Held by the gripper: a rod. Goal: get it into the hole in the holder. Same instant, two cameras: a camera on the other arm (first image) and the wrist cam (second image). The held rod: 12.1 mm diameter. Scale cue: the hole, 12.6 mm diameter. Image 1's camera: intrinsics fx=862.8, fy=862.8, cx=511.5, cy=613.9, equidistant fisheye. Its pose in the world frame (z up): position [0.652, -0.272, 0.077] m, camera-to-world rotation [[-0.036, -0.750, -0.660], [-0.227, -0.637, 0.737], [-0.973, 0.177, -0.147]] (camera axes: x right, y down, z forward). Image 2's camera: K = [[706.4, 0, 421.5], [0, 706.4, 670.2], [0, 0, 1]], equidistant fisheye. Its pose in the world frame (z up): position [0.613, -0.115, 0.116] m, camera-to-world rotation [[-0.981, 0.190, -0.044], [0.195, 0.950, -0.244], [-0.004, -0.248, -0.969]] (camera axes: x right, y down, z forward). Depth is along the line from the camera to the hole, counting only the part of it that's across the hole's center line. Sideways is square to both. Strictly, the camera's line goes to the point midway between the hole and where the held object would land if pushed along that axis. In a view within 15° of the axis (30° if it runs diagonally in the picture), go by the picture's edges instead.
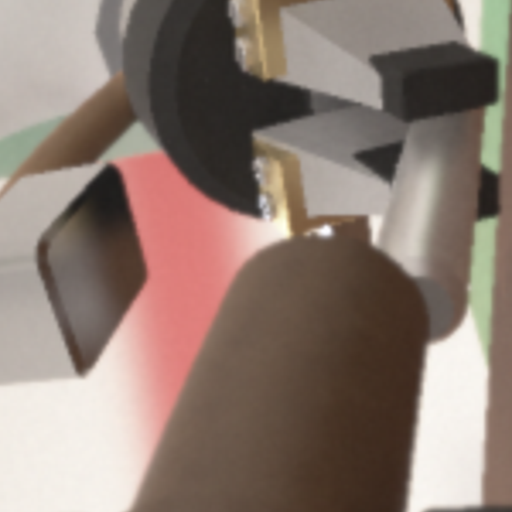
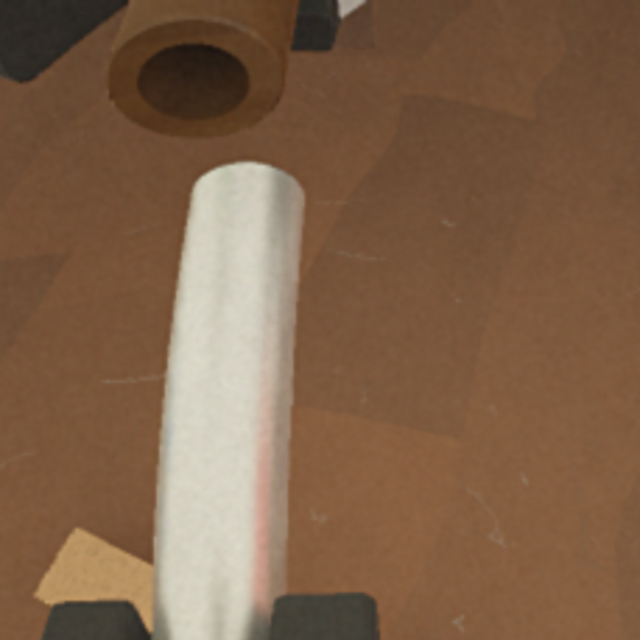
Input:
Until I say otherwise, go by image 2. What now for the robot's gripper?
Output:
Move the rod 8.3 mm left and 4.3 mm toward the camera. Then slide it straight in.
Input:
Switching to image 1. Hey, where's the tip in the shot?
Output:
[412, 310]
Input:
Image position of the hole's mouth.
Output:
[325, 323]
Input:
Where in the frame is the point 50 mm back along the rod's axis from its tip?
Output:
[443, 148]
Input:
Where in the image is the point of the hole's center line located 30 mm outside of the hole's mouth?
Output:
[367, 195]
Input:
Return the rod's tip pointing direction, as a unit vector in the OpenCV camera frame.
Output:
[0.00, 0.79, -0.62]
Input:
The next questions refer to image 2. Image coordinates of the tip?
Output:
[249, 188]
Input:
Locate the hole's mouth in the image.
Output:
[193, 83]
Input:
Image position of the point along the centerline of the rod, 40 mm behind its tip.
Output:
[220, 542]
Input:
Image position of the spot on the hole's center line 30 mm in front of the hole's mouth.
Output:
[149, 299]
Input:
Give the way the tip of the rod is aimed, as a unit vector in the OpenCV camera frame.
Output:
[-0.01, -1.00, 0.02]
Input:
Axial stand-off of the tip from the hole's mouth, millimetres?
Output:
11.9 mm
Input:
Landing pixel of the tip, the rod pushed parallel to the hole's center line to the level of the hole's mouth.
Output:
[260, 116]
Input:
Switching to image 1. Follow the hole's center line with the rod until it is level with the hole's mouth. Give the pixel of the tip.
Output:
[402, 373]
